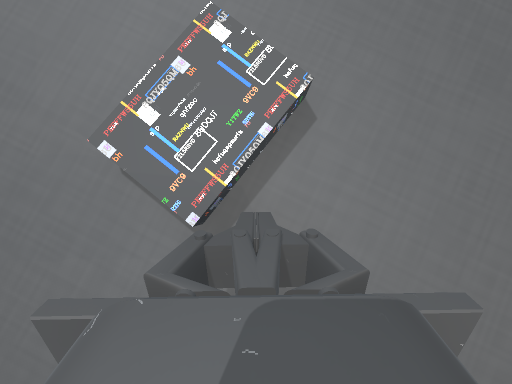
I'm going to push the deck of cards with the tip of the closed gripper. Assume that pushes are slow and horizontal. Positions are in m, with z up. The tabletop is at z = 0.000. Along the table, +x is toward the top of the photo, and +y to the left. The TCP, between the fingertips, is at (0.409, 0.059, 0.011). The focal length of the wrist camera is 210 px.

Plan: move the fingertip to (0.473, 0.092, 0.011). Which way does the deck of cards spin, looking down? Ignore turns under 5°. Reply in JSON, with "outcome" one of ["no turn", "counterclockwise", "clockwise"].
{"outcome": "clockwise"}
